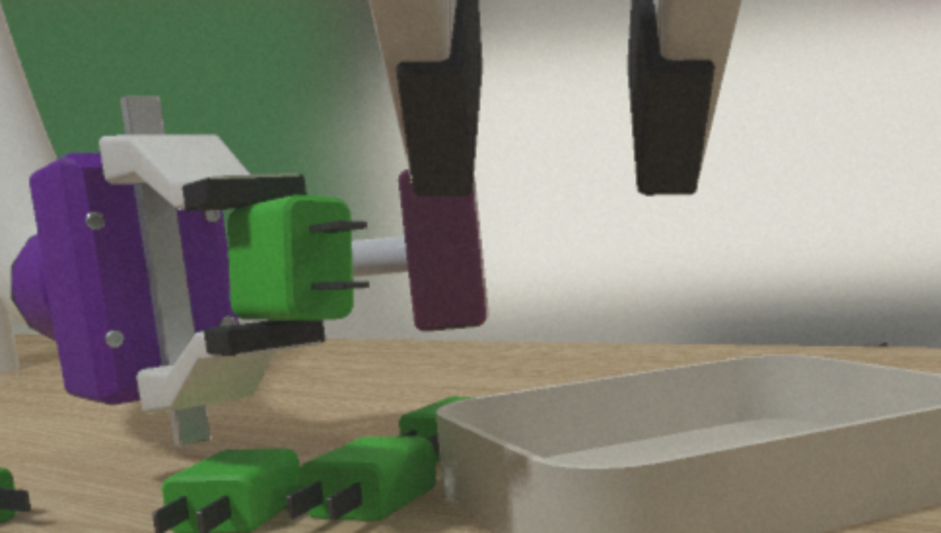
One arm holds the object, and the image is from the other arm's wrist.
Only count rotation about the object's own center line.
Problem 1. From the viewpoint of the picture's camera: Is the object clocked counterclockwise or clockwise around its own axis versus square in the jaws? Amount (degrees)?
6 degrees clockwise

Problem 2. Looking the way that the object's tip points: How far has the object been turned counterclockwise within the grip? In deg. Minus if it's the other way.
6

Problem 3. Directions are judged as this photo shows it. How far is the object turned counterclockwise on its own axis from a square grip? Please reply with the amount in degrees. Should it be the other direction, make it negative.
-6

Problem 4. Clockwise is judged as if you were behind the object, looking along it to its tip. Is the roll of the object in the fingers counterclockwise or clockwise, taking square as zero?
counterclockwise

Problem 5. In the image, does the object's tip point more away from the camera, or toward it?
toward
